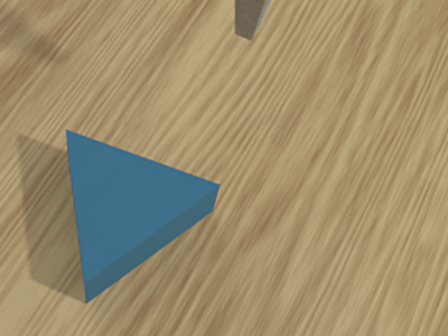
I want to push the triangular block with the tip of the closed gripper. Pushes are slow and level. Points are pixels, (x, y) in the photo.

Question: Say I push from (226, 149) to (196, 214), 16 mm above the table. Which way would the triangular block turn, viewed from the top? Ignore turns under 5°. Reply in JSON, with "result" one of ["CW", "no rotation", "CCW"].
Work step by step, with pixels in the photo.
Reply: In the photo, it goes mostly down.
The center of mass is at (122, 209). Projected to the push's height, it's at (123, 205).
The push's line passes right of the center of mass.
Pushing down, right of the center of mass, turns it clockwise.
Answer: {"result": "CW"}
